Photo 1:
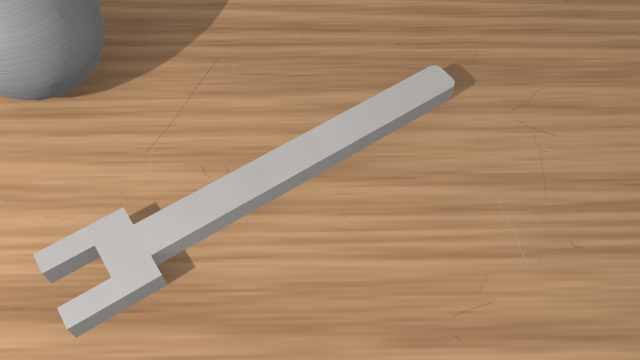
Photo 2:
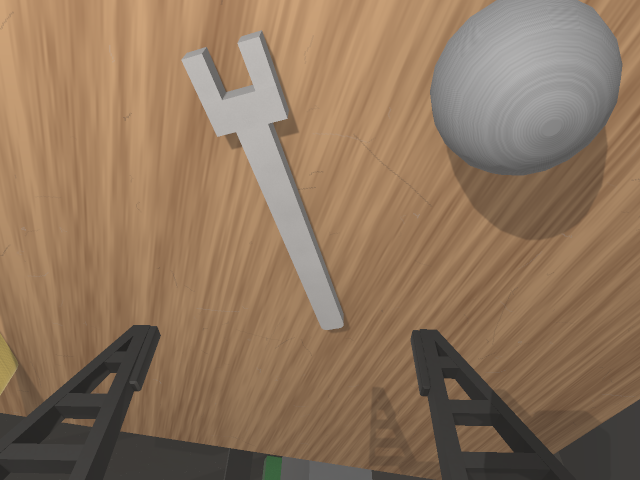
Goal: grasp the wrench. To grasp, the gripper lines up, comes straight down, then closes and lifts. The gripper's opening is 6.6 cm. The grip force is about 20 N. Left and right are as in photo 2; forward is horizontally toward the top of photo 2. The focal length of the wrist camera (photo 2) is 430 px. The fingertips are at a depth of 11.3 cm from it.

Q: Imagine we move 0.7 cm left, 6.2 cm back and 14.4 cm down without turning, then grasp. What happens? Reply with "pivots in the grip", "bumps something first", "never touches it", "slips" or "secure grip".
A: secure grip

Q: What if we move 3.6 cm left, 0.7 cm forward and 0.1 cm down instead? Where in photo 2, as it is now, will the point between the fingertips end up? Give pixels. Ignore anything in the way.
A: (141, 309)

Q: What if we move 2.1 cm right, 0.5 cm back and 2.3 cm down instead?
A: (359, 283)
